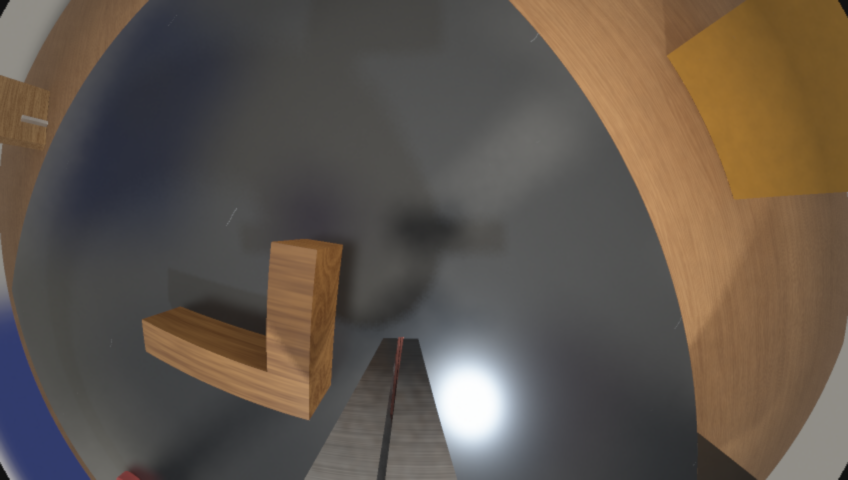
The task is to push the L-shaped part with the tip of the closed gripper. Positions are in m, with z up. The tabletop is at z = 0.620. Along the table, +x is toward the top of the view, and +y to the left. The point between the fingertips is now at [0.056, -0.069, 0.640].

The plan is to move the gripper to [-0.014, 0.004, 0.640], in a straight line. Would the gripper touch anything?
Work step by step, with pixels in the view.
Path of the gripper's tip: [401, 344] to [266, 450]
Height above the table: 0.020 m to 0.020 m
After 0.040 m, a finger hits the L-shaped part at [308, 407].
Answer: Yes.

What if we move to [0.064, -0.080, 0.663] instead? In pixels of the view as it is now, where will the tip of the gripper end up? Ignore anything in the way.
[429, 350]

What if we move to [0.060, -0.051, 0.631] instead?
[358, 325]

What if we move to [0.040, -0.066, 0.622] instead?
[398, 361]

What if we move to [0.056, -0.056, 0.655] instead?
[358, 358]

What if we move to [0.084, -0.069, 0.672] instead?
[390, 291]
